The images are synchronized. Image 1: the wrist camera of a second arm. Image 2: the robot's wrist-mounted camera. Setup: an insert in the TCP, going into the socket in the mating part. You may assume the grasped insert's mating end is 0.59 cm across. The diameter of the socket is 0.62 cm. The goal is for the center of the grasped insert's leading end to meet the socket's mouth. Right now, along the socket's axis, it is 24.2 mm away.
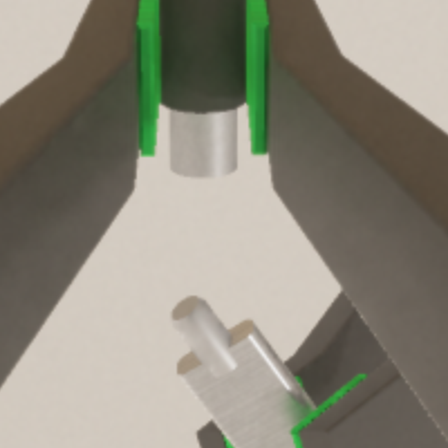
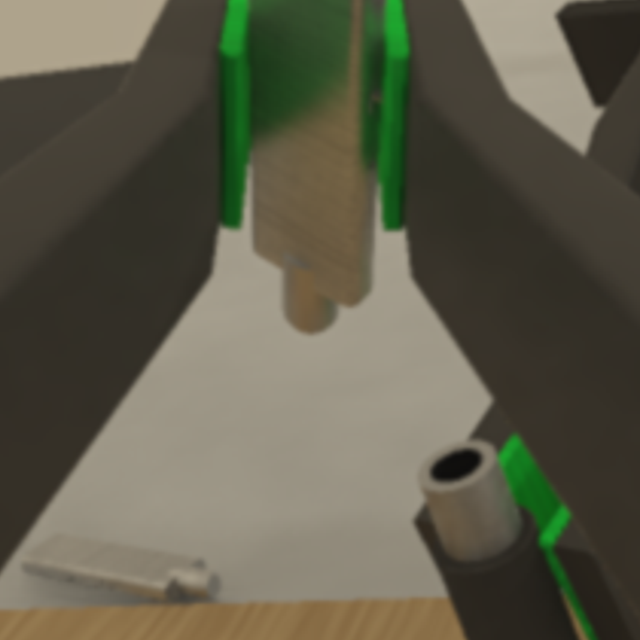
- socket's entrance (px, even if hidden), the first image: [203, 166]
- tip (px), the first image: [184, 307]
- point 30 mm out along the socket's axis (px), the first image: [204, 376]
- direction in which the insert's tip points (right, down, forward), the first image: [-0.53, -0.80, -0.28]
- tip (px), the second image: [311, 315]
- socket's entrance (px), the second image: [456, 465]
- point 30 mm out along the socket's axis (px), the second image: [363, 223]
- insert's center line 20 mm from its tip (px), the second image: [312, 184]
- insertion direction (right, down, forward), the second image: [0.34, 0.91, 0.23]
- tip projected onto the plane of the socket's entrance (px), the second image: [389, 512]
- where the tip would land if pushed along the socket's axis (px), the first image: [183, 145]

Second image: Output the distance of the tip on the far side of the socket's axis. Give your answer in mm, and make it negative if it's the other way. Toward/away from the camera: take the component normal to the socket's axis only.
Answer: -3.7

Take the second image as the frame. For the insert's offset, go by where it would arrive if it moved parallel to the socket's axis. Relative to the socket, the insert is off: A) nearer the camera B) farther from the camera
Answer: A

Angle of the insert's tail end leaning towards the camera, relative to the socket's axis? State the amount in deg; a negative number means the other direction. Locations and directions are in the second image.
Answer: +30.4

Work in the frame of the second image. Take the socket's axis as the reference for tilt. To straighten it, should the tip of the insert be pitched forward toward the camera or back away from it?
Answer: The tip should be pitched forward toward the camera.

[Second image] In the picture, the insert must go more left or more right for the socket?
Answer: More right

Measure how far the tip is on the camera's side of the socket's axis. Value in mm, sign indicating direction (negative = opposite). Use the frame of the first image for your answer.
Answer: -8.9

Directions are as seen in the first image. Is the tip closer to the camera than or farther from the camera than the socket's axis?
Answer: farther
